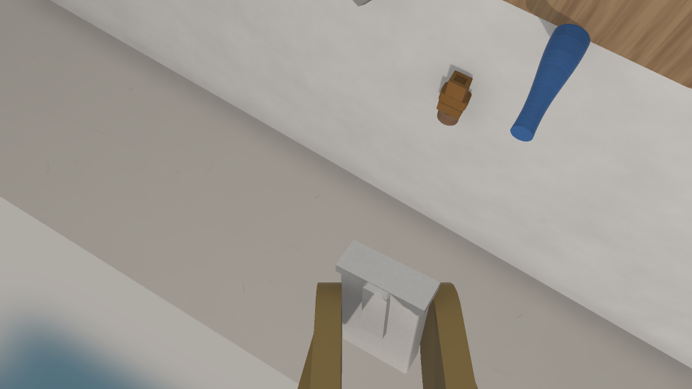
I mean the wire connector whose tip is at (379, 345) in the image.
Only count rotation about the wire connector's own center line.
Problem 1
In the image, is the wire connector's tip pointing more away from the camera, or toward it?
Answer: Away
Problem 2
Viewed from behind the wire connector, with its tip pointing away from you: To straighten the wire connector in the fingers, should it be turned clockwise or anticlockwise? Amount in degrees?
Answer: 31° anticlockwise
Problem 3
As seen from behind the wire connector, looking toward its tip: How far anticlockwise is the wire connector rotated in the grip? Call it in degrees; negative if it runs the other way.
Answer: -31
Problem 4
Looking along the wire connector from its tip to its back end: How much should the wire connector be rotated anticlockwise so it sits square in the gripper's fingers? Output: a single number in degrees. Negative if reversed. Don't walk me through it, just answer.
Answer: -31
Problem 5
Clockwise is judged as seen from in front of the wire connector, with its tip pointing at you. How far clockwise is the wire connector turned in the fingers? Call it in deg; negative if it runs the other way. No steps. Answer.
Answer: -31
